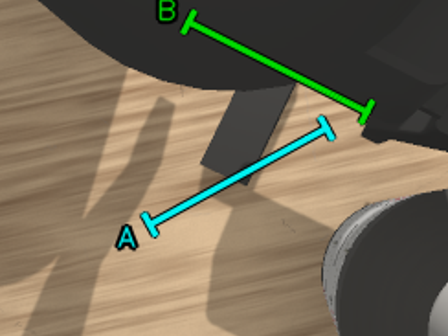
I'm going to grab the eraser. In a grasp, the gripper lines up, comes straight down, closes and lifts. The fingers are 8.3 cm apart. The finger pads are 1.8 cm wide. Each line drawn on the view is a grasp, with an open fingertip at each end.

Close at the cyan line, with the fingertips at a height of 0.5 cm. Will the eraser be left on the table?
Yes
